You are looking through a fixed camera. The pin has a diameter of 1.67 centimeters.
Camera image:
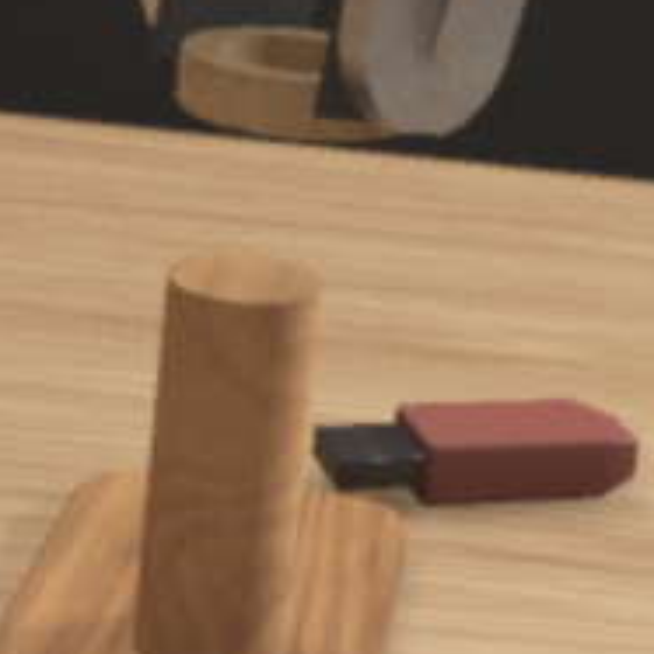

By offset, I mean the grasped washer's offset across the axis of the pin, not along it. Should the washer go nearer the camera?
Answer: Yes
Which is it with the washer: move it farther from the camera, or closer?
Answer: Move it closer to the camera, 3.1 mm.
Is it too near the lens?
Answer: No
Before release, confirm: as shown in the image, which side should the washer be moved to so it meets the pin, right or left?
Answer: Left
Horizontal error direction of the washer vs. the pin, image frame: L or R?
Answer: R
